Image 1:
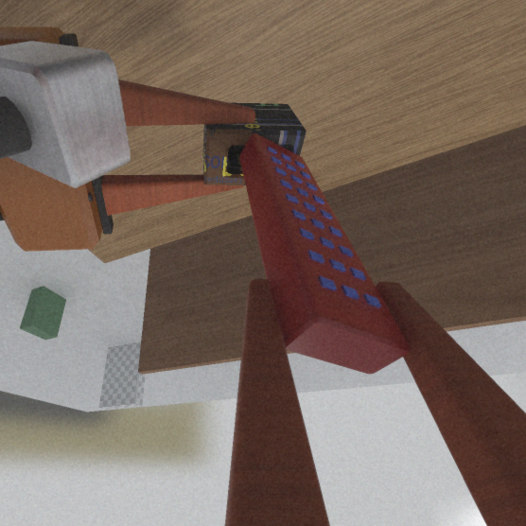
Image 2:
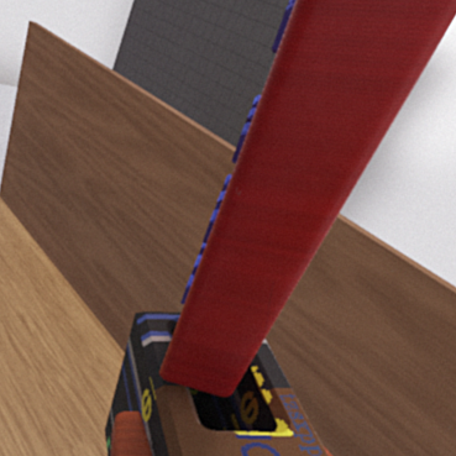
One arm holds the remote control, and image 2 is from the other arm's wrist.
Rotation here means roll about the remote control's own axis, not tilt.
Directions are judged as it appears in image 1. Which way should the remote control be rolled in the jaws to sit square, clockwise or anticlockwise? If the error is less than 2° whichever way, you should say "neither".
Anticlockwise
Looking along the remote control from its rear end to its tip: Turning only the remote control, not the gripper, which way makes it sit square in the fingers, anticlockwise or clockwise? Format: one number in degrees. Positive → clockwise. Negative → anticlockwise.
-23
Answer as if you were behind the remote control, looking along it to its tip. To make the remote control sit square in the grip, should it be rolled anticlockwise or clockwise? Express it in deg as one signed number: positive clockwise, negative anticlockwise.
-23
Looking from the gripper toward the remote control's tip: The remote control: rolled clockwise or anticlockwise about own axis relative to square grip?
Clockwise
